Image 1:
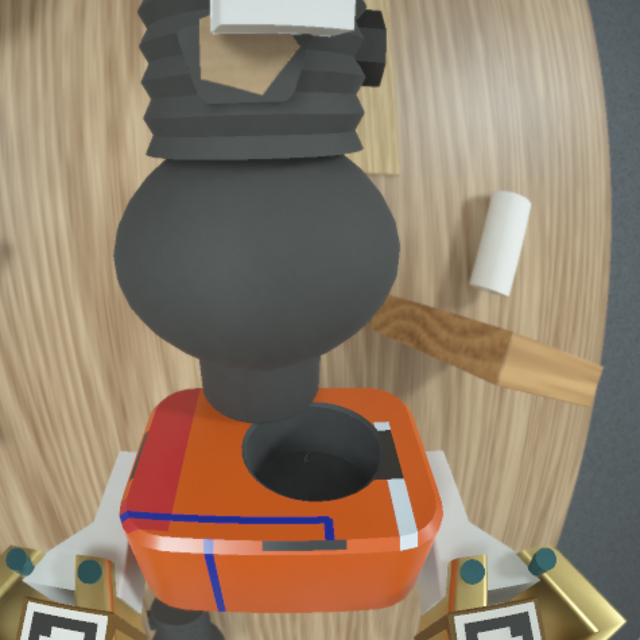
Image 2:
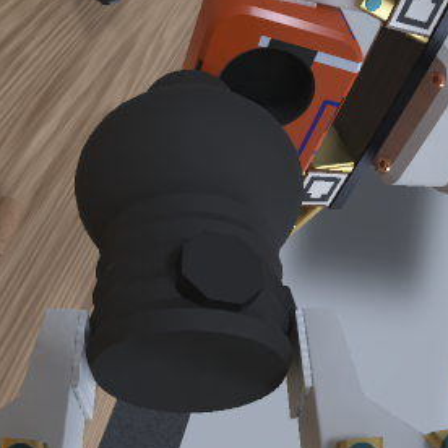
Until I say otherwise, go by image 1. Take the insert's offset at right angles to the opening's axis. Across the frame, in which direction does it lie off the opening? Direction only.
left
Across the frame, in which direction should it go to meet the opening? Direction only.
right
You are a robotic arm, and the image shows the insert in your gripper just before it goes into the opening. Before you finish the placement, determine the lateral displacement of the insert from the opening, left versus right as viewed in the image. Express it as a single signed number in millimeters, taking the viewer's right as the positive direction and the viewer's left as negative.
-10.0 mm
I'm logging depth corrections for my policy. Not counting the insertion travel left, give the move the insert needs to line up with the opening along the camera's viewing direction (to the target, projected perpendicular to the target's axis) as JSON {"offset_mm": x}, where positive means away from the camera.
{"offset_mm": -16.9}
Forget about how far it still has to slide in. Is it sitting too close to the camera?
No
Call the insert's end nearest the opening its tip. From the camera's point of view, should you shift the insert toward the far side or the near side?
The near side
